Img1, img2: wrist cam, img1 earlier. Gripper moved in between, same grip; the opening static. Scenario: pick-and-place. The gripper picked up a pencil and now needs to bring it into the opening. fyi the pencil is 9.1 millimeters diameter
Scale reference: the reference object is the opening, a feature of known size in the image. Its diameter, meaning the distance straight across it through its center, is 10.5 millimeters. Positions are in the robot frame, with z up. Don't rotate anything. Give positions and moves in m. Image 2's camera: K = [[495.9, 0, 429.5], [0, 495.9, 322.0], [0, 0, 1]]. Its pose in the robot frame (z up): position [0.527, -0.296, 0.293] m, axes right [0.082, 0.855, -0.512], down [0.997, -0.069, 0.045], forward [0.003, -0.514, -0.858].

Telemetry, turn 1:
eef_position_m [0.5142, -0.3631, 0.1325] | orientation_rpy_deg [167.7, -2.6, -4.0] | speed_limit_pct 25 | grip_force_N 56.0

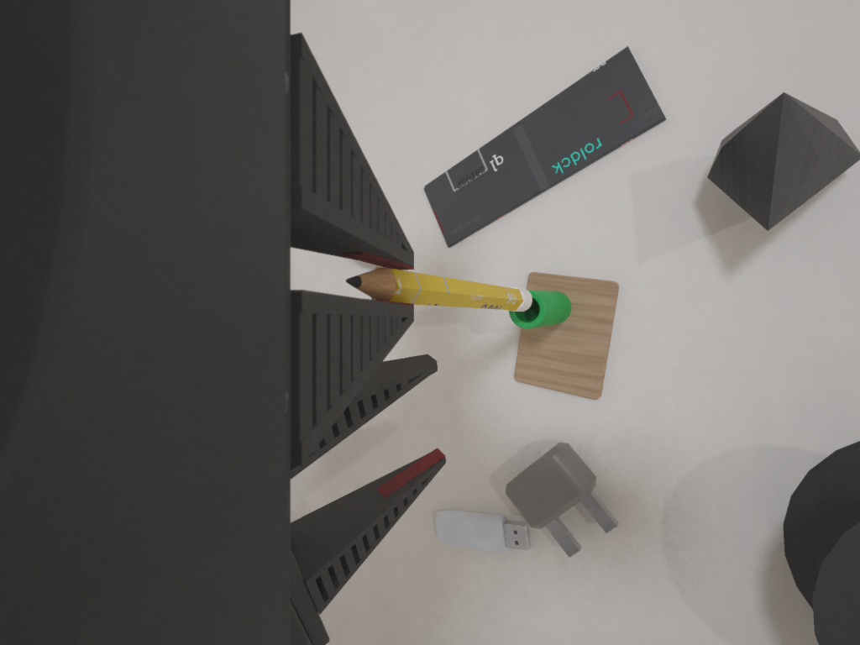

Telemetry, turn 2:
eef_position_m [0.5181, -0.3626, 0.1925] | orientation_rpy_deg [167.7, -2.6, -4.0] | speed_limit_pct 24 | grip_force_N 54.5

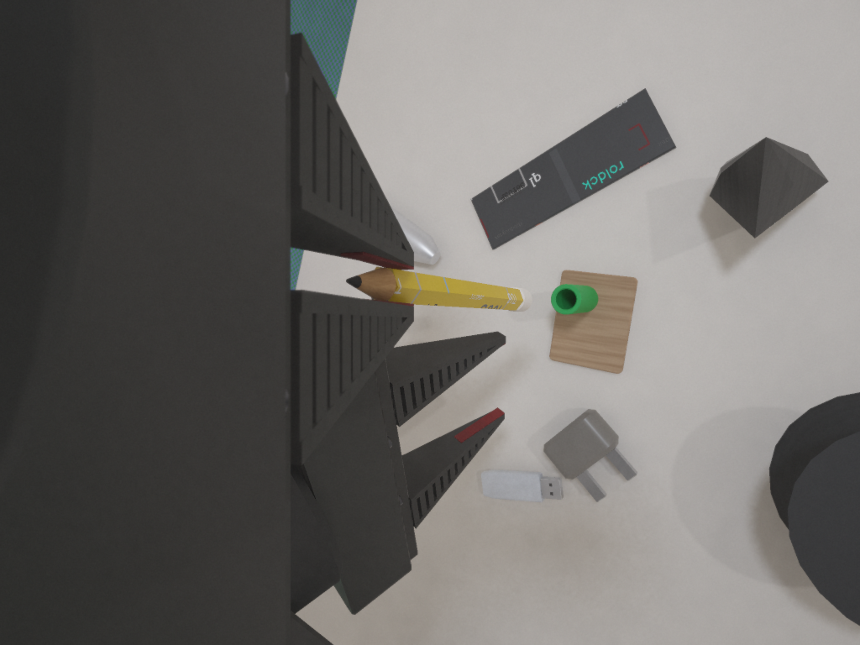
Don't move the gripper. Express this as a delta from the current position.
[0.0000, 0.0000, 0.0000]
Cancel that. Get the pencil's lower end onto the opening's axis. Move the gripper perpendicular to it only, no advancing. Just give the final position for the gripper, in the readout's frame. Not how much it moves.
[0.5180, -0.3639, 0.1925]
